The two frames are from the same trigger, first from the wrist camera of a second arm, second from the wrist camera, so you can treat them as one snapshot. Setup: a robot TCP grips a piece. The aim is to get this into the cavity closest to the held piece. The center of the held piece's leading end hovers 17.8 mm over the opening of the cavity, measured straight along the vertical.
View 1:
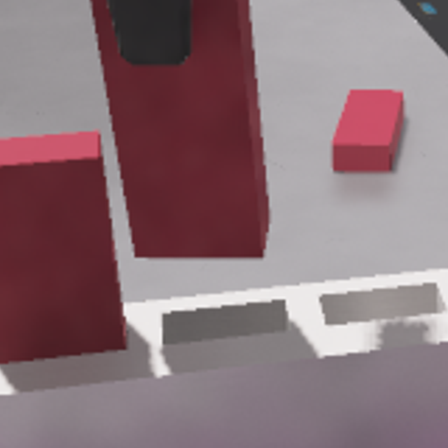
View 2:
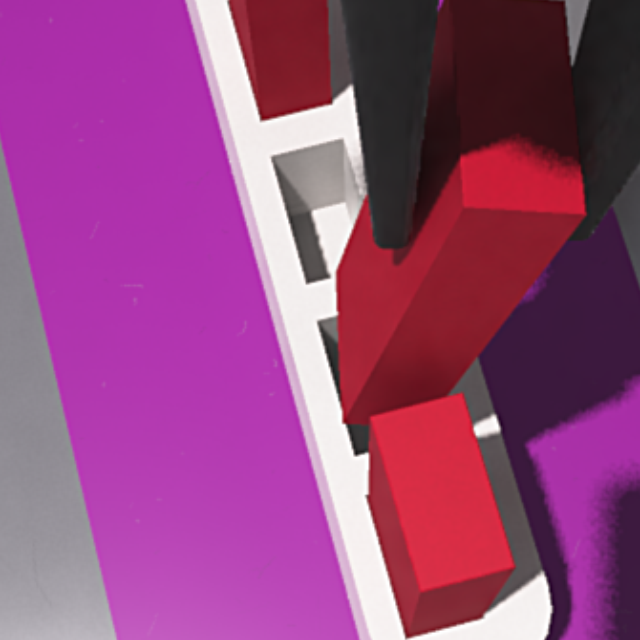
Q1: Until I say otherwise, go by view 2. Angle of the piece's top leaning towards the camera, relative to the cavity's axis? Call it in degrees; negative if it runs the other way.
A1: -2
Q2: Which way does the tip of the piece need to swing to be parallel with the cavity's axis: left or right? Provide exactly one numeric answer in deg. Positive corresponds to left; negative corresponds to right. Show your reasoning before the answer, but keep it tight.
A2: Tip at (379, 349)
50 mm back along its center line: (485, 156)
If it were straight, that would be at (388, 162)
The difference has a component of 97.6 px right
At about 9.75 px/mm, that's 97.6 / 9.75 = 10.0 mm
Its top leans asin(10.0 / 50) = 12° that way, so its tip points left
Final answer: -12
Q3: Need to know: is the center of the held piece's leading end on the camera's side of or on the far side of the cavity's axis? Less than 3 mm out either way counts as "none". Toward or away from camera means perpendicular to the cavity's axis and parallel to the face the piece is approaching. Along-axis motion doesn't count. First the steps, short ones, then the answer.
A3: View 2: tip at (379, 349), cavity at (373, 378)
View 1: tip at (203, 238), cavity at (225, 321)
Let g be the gap along the axis, d the offset away from view 2's camera, and s the offset to the right in view 2
s ≈ 0.7 mm
In view 2 it looks 4.1 mm out along the axis: 0.35 g + 0.94 d = 4.1
In view 1 it looks 15.5 mm out along the axis: 0.87 g - 0.13 d - 0.47 s = 15.5
Solving: g = 17.9 mm, d = -2.3 mm
Final answer: none
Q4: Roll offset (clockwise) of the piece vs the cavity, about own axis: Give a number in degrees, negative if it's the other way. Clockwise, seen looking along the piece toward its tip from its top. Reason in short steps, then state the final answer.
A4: Across its tip, its midline runs from (338, 348) to (419, 350)
Matched to the cavity, that would run from (339, 356) to (418, 342)
So it's rolled about 12° clockwise
Final answer: 12
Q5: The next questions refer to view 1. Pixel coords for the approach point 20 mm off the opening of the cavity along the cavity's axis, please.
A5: (216, 226)
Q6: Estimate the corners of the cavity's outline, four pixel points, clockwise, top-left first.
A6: (160, 312), (284, 298), (292, 330), (163, 345)
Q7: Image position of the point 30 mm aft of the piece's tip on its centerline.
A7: (185, 101)
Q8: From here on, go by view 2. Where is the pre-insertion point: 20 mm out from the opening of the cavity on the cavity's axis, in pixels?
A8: (375, 327)
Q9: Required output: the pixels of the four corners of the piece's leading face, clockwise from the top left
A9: (334, 273), (414, 277), (424, 426), (341, 424)
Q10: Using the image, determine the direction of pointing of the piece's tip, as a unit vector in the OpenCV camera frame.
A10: [-0.20, 0.21, 0.96]
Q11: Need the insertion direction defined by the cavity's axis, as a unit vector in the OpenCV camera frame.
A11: [0.00, 0.19, 0.98]
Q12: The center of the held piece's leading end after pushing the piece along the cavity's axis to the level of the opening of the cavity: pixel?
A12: (377, 392)
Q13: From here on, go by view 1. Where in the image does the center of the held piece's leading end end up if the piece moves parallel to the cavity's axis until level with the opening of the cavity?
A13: (212, 322)
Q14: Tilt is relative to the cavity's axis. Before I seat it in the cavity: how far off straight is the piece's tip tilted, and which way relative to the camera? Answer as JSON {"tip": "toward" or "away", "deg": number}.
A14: {"tip": "away", "deg": 12}
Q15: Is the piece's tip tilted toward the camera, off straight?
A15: No.
